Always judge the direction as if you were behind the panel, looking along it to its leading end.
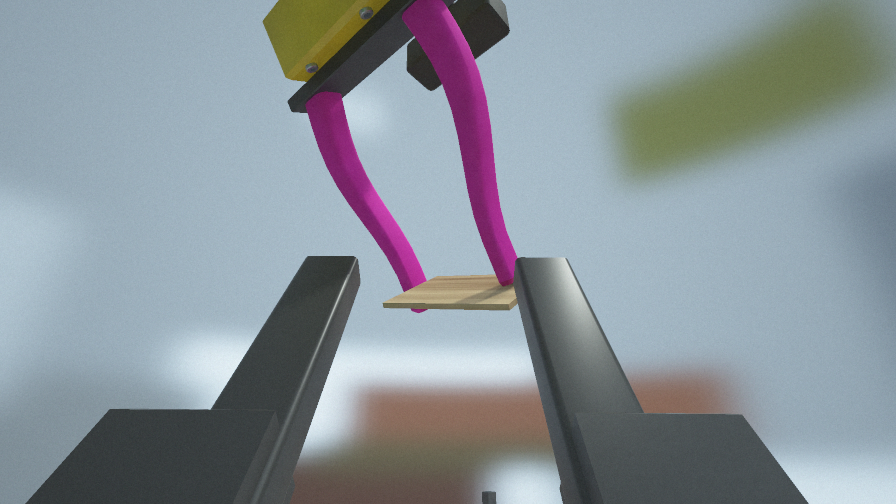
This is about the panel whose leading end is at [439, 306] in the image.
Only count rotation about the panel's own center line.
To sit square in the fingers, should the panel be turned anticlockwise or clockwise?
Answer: Clockwise
